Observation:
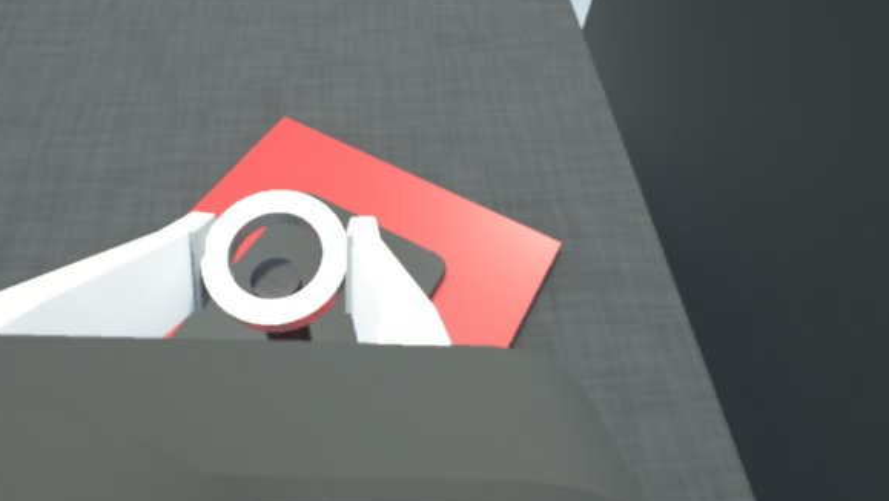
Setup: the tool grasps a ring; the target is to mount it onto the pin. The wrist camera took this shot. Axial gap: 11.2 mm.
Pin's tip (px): (275, 278)
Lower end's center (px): (280, 265)
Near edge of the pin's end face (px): (280, 299)
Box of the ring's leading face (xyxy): [210, 204, 349, 332]
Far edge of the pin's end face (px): (270, 258)
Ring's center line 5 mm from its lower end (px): (276, 257)
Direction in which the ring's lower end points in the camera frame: [-0.02, 0.42, 0.91]
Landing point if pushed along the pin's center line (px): (285, 287)
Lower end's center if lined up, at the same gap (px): (270, 256)
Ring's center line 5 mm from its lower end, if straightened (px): (277, 254)
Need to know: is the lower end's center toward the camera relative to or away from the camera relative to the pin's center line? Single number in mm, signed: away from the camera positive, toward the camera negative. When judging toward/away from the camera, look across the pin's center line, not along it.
-3
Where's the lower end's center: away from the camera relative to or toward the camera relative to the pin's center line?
Toward
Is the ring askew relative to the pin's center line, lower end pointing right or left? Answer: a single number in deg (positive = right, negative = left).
+4
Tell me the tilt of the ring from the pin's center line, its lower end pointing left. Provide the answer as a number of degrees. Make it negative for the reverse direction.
-4
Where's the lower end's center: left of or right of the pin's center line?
Right
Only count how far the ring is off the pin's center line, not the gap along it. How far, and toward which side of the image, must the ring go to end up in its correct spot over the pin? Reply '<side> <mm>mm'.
left 2mm
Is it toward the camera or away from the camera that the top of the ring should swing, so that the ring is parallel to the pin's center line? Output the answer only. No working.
Away
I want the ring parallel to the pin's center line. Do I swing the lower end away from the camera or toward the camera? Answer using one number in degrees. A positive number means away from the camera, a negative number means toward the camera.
-9
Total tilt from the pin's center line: 10 degrees
